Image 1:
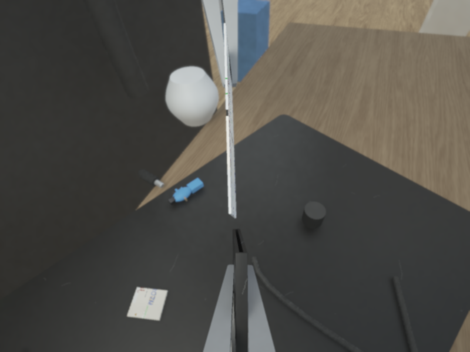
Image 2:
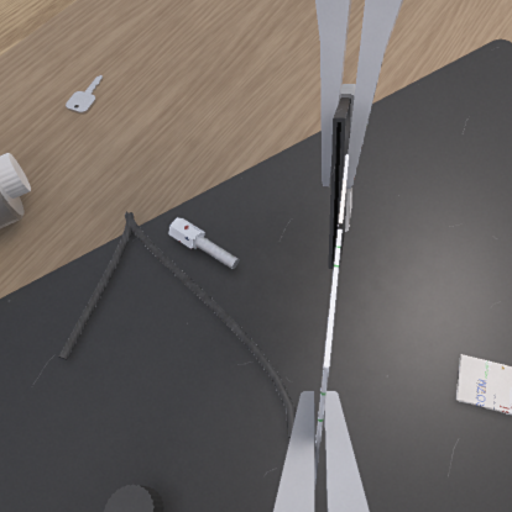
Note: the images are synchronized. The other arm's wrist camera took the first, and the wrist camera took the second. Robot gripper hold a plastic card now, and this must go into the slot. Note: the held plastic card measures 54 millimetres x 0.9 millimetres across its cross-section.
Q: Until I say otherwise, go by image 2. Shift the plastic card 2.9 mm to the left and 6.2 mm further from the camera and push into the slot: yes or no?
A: No. That move goes the wrong way. Tilt the plastic card's rear end 2° to the left and 7° nearer to the camera, pivoting on its tip. Turn it 4° anticlockwise, as seen from its rear end. Shift the plastic card 2.9 mm to the left and 6.2 mm nearer to the camera. Then guide it straight in.
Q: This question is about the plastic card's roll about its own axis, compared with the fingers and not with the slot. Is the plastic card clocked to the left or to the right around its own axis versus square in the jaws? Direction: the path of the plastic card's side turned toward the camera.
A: right
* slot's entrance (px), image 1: (238, 237)
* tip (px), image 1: (233, 216)
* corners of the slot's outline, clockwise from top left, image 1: (235, 229), (237, 229), (243, 251), (239, 251)
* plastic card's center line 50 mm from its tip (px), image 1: (230, 121)
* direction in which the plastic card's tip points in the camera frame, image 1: [0.03, 0.98, -0.20]
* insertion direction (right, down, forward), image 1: [0.01, 1.00, -0.07]
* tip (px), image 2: (339, 226)
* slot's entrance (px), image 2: (336, 198)
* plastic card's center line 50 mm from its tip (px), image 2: (329, 331)
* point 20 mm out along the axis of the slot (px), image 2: (331, 221)
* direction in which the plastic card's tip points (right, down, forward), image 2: [0.11, -0.49, 0.86]
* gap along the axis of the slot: 9.2 mm
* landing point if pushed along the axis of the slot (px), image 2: (341, 215)
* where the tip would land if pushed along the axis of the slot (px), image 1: (233, 235)
